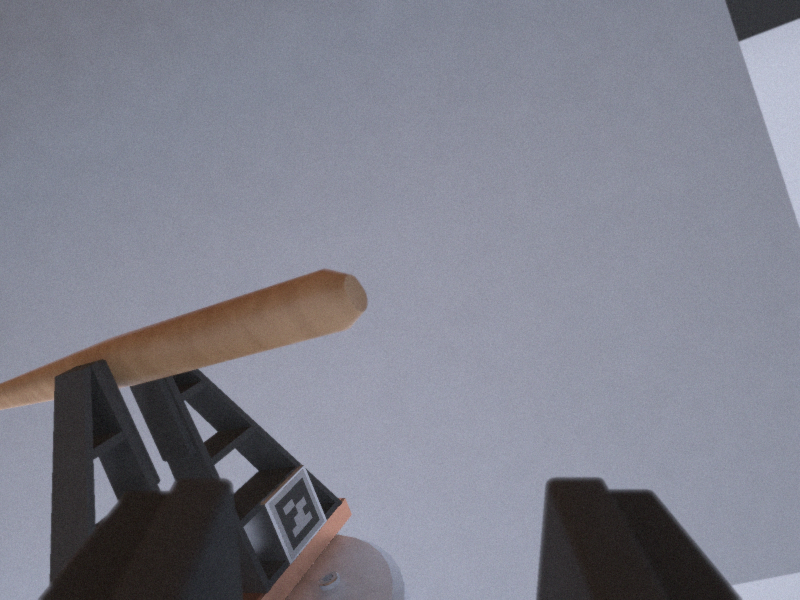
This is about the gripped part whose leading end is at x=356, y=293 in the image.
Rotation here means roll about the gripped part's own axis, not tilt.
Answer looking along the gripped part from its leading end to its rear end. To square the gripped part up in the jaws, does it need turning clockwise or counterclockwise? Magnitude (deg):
Clockwise, 24 deg
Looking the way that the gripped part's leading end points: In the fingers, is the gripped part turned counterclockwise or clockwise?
Clockwise
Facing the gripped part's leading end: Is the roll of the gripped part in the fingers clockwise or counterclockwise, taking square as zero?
Counterclockwise
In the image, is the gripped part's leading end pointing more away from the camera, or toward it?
Toward
